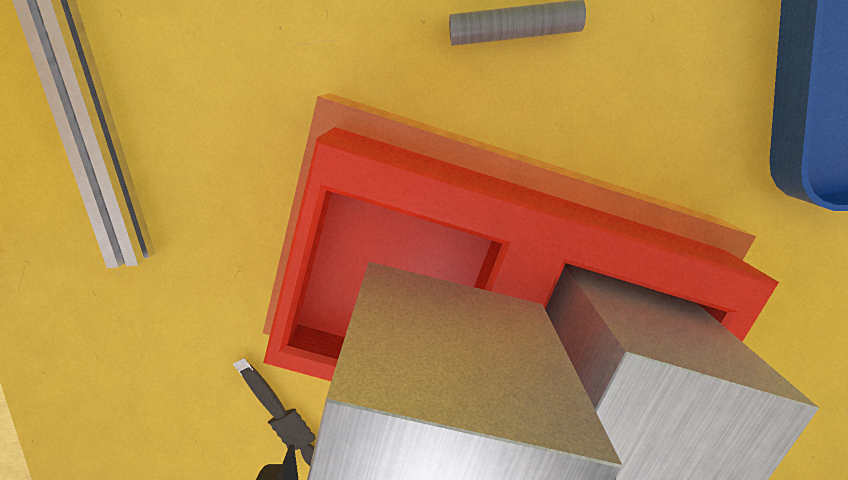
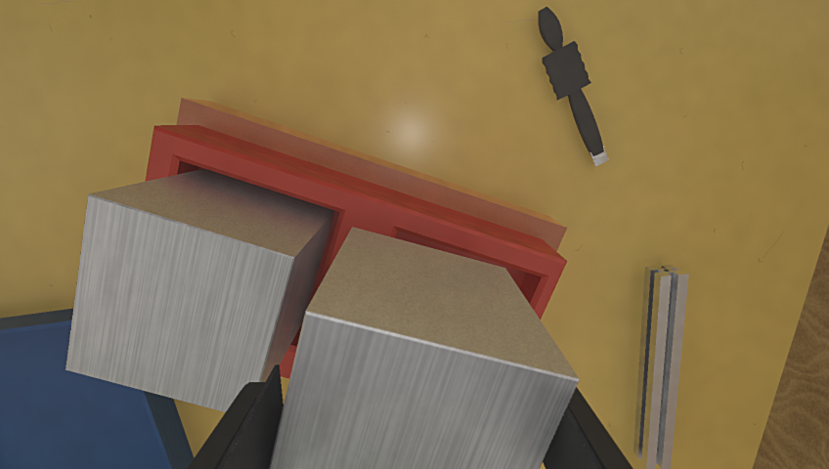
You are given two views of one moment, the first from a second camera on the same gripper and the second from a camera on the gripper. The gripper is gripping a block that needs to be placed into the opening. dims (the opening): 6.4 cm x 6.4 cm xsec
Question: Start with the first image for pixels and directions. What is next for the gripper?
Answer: Roll the block 3° clockwise, as seen from its back end. Shift the block 16.5 mm to the left and 11.1 mm nearer to the camera. Then guide it straight in.

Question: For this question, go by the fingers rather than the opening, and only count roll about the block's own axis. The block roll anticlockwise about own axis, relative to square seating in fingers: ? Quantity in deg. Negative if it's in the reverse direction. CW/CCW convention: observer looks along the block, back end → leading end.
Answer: -16
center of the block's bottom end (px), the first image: (433, 357)
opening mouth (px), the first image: (389, 299)
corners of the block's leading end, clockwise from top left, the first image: (368, 260), (542, 303), (489, 441), (333, 406)
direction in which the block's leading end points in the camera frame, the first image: [0.02, -0.32, 0.95]
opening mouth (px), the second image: (444, 323)
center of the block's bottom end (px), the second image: (408, 317)
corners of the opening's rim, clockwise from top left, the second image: (396, 231), (543, 278), (487, 403), (351, 365)
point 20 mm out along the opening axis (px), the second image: (449, 348)
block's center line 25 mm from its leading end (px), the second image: (408, 353)
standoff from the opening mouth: 18.8 mm
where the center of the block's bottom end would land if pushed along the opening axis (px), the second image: (408, 296)
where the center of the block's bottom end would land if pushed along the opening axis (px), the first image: (432, 329)

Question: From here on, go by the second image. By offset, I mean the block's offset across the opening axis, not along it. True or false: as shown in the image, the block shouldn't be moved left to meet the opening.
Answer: True

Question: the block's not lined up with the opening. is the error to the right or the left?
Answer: to the left
